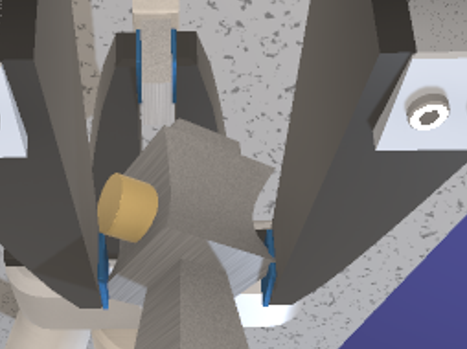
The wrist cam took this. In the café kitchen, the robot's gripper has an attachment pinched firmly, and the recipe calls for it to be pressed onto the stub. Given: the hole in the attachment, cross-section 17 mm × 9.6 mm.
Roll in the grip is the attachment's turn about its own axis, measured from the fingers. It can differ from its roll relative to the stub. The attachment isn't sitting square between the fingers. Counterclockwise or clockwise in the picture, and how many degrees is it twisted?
Clockwise, 30°
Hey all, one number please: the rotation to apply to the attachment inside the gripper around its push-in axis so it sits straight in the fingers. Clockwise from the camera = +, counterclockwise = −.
-30°
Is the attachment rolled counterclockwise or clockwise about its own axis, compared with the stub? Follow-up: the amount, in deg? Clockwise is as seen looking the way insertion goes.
Clockwise, 30°
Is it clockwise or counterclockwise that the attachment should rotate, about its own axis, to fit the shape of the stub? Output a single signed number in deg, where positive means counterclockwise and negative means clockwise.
30
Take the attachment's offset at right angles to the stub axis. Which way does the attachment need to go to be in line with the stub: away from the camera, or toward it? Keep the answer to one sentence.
It needs to go away from the camera.
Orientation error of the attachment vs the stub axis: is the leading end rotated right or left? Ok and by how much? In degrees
0°
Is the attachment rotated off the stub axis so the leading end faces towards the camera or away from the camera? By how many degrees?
Towards, 1°
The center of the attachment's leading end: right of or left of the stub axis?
Right
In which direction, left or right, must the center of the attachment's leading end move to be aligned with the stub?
Left
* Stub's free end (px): (157, 104)
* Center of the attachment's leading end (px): (182, 160)
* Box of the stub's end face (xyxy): [141, 82, 172, 124]
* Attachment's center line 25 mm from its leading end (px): (184, 245)
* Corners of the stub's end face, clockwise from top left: (141, 83), (172, 82), (171, 124), (143, 124)
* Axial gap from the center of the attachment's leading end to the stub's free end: 26 mm
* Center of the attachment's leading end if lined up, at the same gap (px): (158, 182)
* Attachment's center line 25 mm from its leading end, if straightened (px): (185, 244)
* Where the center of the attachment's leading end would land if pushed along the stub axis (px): (180, 80)
